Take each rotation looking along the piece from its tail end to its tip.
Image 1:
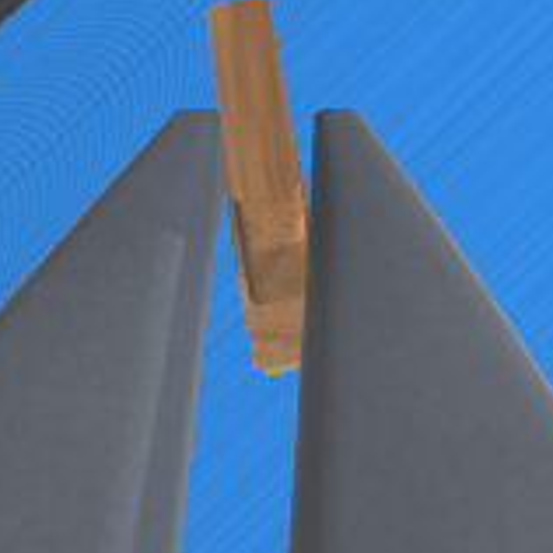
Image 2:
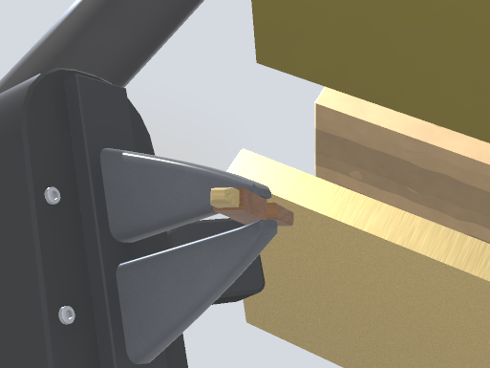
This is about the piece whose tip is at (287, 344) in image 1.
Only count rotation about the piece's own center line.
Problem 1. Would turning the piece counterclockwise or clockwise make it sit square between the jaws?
clockwise
